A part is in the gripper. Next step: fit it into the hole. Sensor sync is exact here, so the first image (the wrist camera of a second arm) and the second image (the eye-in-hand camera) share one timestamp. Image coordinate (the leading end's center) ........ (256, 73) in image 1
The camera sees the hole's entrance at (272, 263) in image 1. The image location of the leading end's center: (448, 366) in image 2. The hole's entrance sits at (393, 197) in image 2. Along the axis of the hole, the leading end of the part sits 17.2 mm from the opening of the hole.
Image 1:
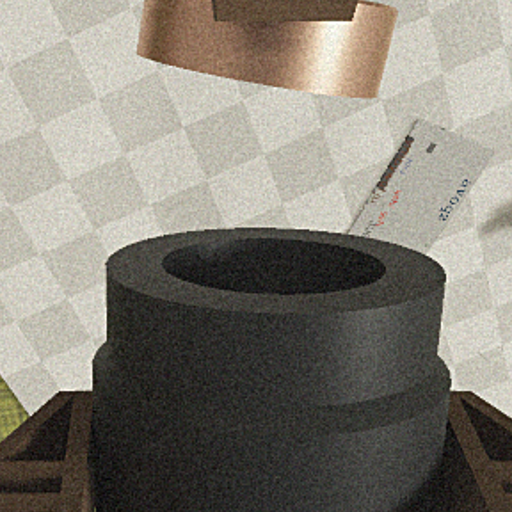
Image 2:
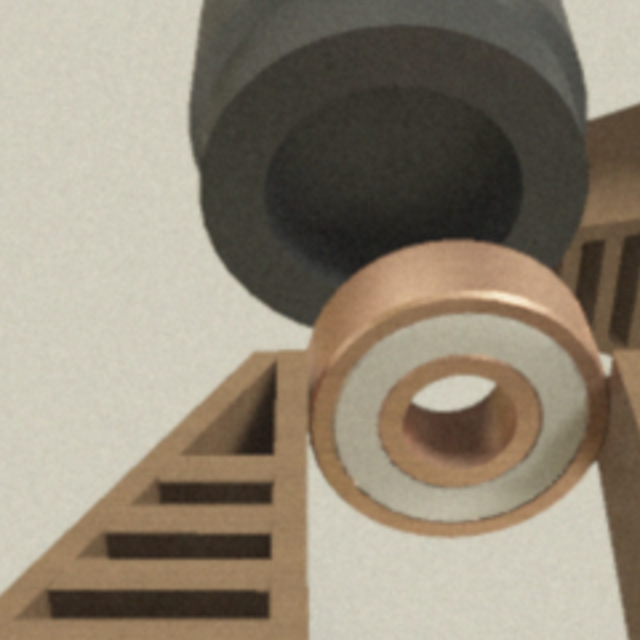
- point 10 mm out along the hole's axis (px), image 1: (277, 155)
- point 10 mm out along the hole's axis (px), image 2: (399, 276)
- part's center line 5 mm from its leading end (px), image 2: (456, 407)
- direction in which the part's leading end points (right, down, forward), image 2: [-0.03, -0.48, 0.87]
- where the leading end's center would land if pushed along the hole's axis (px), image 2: (431, 220)
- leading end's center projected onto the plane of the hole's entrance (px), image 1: (249, 272)
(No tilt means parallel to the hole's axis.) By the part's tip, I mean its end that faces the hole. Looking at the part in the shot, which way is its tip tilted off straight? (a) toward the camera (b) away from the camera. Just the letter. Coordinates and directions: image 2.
b
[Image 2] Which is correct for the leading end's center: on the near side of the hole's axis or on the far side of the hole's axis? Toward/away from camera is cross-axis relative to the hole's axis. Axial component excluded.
far side
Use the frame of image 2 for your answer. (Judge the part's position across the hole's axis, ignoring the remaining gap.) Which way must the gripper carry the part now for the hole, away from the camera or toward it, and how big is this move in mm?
Toward the camera, 3 mm.
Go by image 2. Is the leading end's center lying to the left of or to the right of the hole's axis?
right
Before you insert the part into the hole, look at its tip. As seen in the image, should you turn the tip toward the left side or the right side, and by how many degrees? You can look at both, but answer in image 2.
The right side, 3 degrees
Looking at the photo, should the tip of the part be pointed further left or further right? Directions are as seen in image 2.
It should be pointed further right.
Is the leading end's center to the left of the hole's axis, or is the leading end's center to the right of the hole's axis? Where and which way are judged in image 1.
left
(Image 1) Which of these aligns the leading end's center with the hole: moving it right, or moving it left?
right
